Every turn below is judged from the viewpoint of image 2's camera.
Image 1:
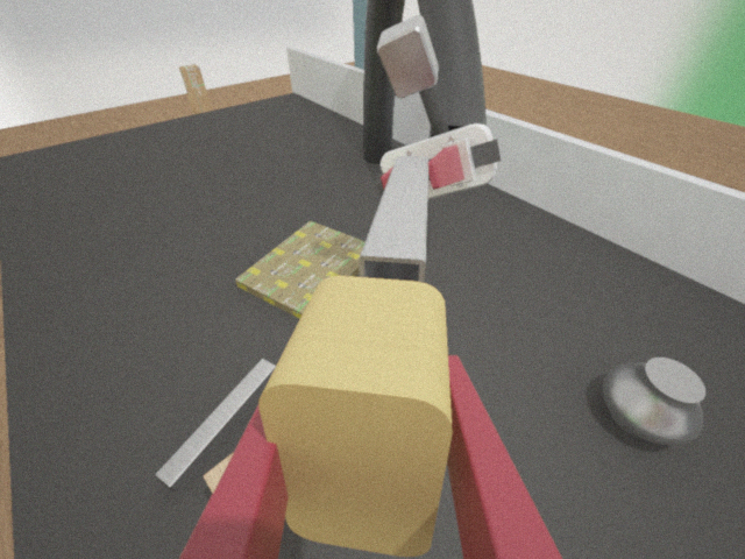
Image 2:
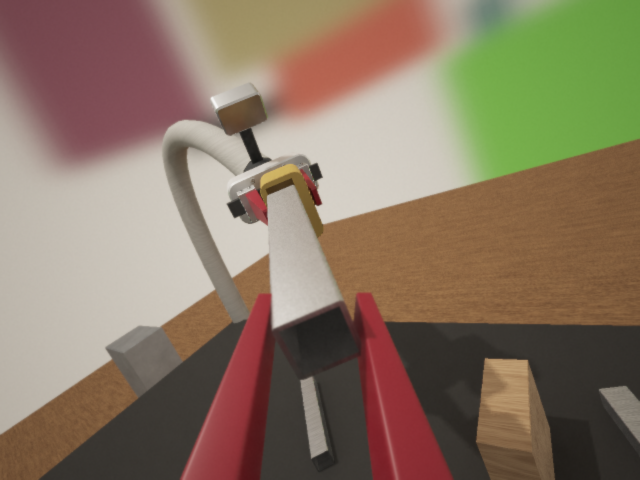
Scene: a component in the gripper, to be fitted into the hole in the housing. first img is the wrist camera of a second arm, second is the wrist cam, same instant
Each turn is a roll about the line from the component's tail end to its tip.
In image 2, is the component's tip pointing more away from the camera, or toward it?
away

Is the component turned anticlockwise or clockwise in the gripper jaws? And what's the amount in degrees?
anticlockwise, 21°
